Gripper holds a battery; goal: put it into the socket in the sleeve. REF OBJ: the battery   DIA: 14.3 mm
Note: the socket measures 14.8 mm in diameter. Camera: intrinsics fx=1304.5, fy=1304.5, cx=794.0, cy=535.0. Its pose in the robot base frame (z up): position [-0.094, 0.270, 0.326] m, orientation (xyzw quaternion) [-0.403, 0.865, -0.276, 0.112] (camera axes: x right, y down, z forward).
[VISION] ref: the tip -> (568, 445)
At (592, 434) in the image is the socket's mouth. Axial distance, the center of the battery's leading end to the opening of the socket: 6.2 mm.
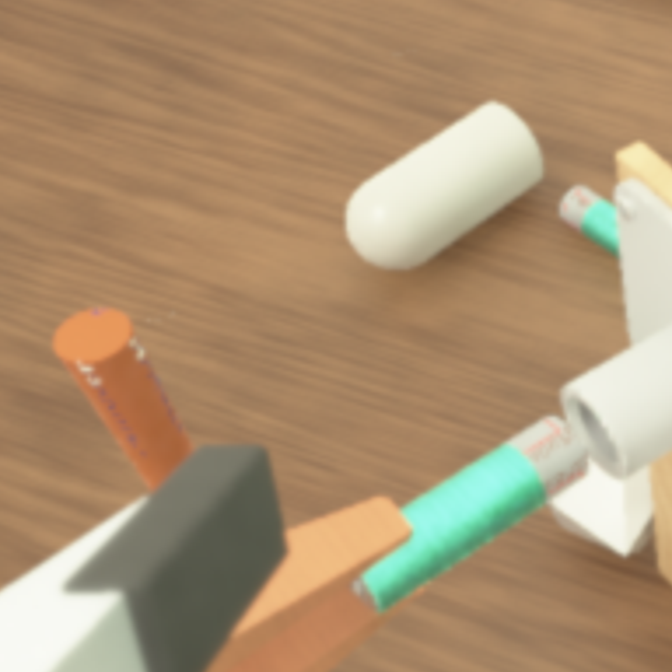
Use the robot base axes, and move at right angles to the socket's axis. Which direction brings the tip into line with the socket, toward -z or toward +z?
-z
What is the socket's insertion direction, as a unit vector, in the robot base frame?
[0.00, -1.00, 0.00]
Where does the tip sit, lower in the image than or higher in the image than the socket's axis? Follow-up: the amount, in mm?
Higher, 0.6 mm
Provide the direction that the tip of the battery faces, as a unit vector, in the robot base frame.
[0.07, -1.00, -0.05]
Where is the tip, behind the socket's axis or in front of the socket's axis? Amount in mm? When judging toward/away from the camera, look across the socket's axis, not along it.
Unclear from this view: somewhere between 6.0 mm in front and 4.0 mm behind. I'd look again from closer, or from another side.
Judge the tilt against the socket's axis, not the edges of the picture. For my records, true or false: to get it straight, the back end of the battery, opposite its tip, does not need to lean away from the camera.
False
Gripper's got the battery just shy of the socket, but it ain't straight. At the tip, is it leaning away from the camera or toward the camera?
Away
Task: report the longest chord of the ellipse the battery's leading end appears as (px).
71 px
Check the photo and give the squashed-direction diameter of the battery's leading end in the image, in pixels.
26 px
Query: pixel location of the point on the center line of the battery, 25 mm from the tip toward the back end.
(467, 511)
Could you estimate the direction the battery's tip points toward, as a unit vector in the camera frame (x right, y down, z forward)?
[0.71, -0.54, 0.46]
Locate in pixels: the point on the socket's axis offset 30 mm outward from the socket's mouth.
(468, 509)
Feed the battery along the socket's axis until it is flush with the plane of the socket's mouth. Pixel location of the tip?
(593, 430)
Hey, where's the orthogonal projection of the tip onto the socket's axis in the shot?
(568, 449)
